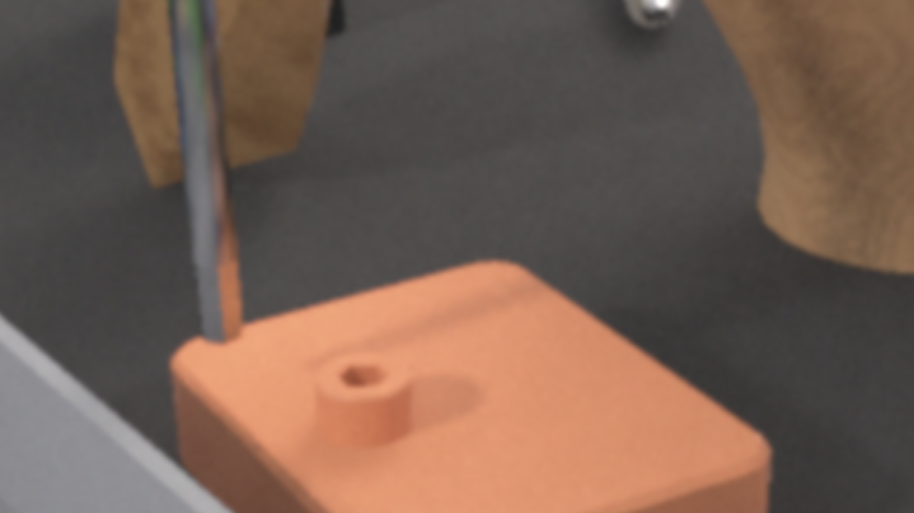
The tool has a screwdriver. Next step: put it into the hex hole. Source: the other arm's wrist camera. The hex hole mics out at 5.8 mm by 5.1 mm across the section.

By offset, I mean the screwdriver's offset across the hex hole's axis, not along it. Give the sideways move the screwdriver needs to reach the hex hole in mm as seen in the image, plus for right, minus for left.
+15.7 mm
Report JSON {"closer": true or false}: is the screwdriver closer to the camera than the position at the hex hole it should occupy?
{"closer": false}
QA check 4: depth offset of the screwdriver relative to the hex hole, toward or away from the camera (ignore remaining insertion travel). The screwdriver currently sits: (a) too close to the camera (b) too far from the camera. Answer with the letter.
b
